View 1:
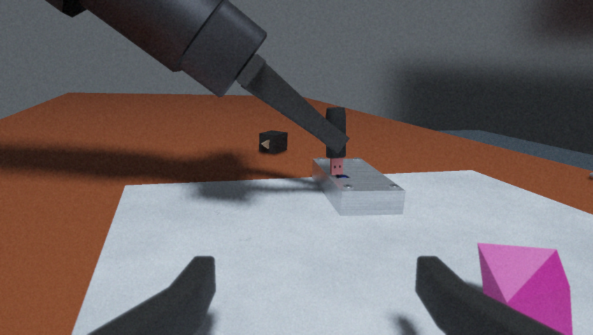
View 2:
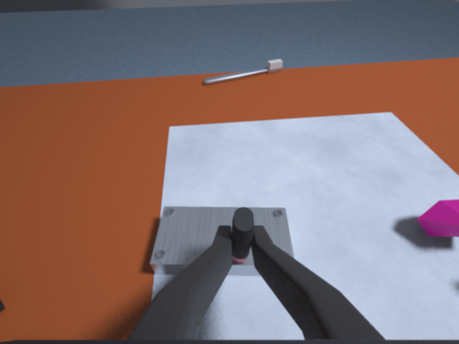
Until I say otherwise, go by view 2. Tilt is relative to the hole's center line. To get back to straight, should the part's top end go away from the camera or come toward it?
Away

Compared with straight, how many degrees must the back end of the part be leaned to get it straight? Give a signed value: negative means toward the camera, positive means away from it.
+4°

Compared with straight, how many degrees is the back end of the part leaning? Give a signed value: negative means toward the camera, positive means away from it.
-4°

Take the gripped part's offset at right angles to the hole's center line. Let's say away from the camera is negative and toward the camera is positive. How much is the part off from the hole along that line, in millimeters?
+4 mm

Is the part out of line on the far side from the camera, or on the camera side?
On the camera side, 4 mm.
